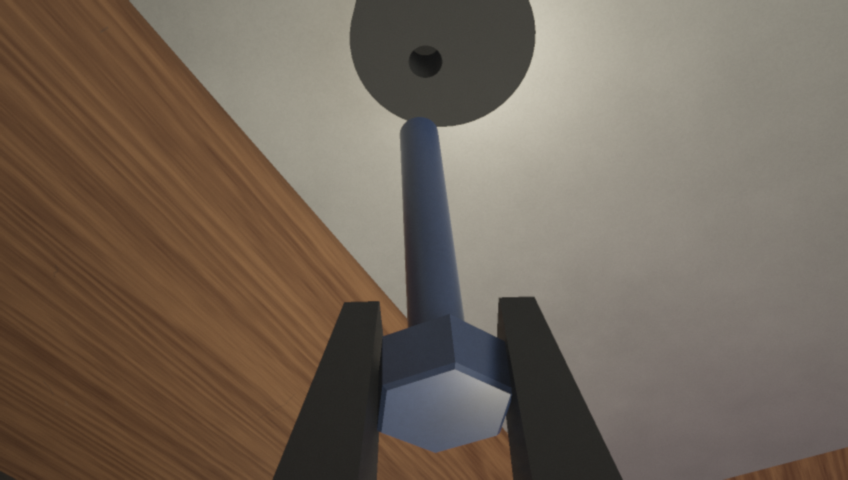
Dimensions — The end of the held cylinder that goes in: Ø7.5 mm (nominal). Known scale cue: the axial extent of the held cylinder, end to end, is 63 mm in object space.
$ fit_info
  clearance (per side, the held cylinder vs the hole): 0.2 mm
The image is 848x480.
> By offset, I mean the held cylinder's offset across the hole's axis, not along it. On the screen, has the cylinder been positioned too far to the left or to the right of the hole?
It has been positioned too far to the left.
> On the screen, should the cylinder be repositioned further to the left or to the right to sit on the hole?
It should be repositioned further to the right.
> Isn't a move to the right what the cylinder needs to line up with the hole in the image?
Yes
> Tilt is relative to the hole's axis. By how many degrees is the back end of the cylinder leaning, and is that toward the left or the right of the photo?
3°, toward the right.
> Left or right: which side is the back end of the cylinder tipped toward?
Right
